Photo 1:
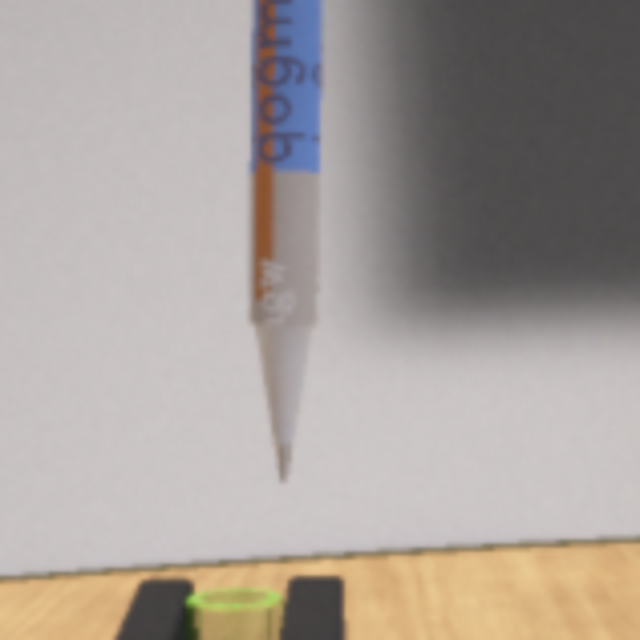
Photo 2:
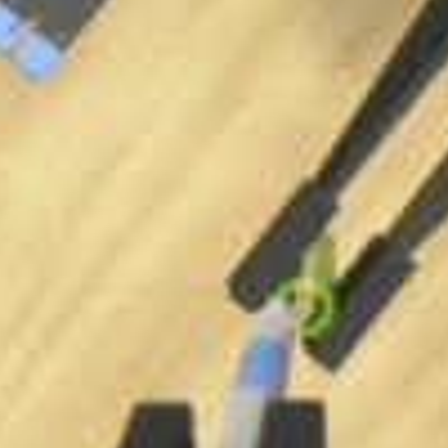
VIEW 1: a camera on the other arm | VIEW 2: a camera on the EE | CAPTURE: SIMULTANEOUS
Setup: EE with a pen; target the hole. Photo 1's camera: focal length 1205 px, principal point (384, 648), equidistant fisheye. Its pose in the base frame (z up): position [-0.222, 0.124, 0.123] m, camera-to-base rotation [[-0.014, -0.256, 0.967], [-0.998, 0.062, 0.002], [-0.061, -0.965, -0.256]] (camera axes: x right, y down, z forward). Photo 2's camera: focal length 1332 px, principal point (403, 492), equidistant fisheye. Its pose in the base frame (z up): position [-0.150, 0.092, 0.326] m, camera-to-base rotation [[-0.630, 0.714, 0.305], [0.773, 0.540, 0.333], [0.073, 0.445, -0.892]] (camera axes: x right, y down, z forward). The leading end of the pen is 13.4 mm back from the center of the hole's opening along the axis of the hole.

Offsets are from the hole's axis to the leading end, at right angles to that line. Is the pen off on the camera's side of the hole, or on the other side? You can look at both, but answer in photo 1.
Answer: the camera's side
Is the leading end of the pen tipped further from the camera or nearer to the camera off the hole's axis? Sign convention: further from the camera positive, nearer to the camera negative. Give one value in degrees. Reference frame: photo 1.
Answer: 2
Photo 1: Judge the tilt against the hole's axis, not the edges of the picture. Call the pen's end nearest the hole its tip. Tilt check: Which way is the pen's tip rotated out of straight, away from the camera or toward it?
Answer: The tip is rotated 2° away from the camera.
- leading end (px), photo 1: (284, 481)
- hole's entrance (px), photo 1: (234, 597)
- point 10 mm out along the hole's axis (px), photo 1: (231, 510)
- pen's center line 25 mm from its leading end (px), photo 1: (284, 254)
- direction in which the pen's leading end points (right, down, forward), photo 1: [-0.01, 0.96, 0.27]
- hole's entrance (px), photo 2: (303, 308)
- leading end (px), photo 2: (279, 300)
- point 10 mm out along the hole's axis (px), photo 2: (300, 325)
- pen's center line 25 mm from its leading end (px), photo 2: (270, 342)
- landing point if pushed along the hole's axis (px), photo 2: (284, 279)
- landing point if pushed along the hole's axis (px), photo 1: (286, 600)
